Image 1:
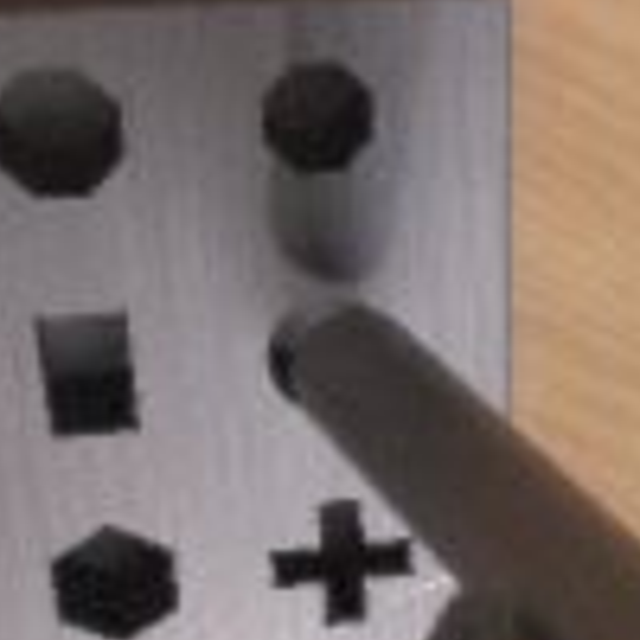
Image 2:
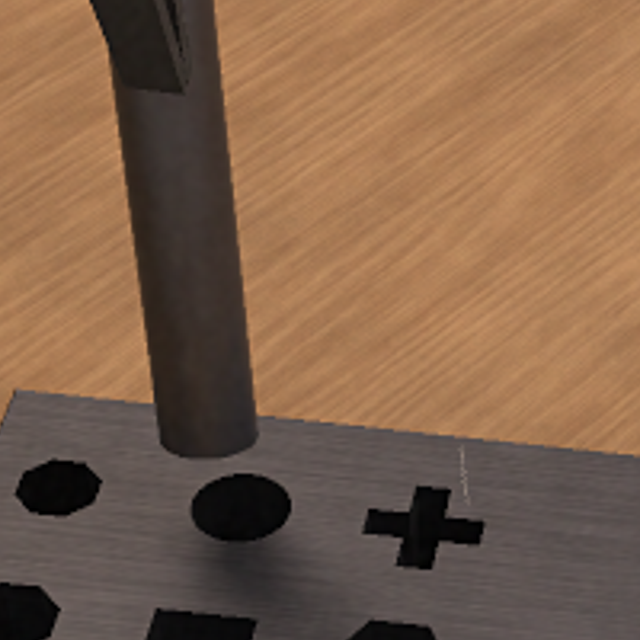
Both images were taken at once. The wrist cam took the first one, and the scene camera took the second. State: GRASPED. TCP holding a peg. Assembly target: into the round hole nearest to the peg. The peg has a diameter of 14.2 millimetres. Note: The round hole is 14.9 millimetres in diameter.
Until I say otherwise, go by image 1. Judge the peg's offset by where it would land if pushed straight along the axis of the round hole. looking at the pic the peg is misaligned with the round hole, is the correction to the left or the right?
to the left
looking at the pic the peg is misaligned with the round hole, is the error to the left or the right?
to the right
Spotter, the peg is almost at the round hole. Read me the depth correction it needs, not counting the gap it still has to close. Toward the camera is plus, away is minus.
-3.3 mm
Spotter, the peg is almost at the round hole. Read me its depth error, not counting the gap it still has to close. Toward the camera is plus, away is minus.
+3.3 mm
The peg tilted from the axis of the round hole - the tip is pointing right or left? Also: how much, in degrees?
13° left
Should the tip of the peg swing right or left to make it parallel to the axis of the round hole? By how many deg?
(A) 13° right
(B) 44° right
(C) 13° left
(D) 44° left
A
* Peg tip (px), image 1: (353, 370)
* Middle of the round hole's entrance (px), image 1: (331, 356)
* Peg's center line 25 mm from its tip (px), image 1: (439, 456)
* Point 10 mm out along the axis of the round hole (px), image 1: (342, 392)
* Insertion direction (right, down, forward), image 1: [-0.20, -0.53, 0.83]
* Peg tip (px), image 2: (209, 435)
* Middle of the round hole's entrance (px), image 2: (241, 507)
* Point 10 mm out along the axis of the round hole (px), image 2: (234, 456)
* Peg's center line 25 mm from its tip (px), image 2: (190, 274)
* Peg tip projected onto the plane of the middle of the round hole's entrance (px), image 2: (218, 499)
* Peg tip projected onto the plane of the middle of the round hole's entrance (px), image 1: (340, 325)
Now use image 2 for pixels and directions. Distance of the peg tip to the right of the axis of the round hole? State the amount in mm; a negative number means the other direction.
-3.1
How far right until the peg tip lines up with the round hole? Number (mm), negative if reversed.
3.1
